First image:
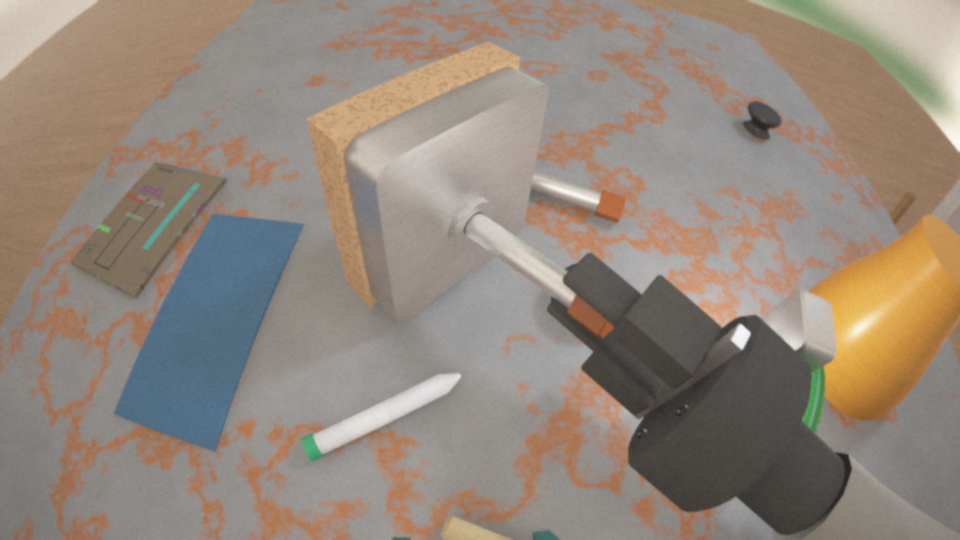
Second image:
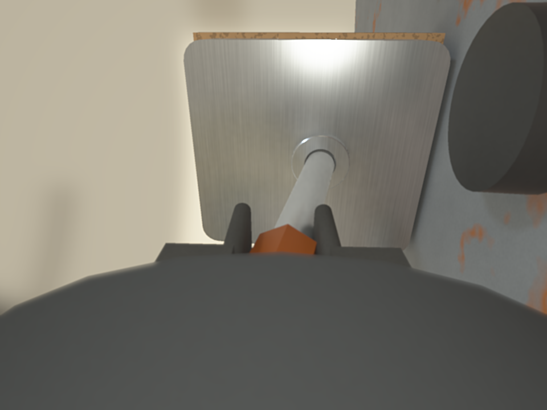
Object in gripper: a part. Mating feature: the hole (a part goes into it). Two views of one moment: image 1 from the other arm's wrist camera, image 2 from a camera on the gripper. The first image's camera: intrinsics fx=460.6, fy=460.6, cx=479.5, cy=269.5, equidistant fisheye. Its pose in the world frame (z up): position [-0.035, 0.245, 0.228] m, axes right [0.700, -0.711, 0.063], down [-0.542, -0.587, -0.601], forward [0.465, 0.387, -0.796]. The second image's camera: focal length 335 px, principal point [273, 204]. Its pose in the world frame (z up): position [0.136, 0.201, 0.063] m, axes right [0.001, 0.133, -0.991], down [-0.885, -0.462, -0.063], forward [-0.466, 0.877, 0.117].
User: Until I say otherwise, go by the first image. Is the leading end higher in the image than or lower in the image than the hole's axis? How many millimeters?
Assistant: 0.0 mm
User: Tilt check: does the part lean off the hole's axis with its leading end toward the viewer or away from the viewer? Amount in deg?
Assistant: away, 7°
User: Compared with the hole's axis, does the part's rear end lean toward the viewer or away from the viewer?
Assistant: toward
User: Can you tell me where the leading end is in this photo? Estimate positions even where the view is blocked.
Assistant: [475, 225]
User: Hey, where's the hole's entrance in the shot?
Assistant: [473, 224]
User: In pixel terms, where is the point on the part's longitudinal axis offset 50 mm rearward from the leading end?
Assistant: [552, 279]
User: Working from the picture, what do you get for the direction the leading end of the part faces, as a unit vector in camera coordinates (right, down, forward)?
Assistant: [-0.69, -0.52, 0.50]
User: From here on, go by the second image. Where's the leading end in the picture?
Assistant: [320, 165]
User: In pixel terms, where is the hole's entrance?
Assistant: [320, 164]
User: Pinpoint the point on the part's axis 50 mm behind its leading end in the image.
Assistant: [298, 222]
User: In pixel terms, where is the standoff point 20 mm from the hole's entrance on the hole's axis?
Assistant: [319, 181]
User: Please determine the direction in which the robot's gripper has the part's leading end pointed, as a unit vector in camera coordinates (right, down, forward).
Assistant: [0.26, -0.48, 0.84]
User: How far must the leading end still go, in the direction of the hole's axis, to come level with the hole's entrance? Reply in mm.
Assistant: 1.0 mm
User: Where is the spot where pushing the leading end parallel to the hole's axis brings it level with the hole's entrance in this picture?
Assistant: [320, 164]
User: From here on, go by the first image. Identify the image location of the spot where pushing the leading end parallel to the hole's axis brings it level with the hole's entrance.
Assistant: [473, 224]
